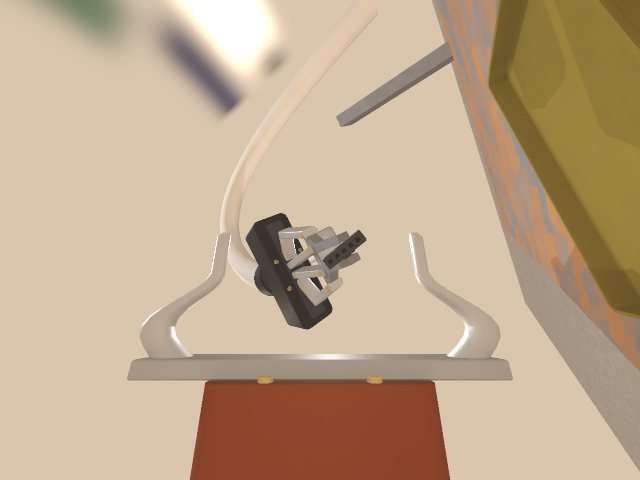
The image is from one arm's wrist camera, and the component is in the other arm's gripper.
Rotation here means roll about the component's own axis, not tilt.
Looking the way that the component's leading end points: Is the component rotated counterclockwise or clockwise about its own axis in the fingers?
Clockwise
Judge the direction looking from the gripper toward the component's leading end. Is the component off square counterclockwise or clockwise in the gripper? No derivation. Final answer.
Clockwise
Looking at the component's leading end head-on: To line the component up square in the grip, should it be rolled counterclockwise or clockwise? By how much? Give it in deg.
Clockwise, 13 deg
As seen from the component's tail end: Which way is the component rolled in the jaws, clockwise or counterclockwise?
Clockwise
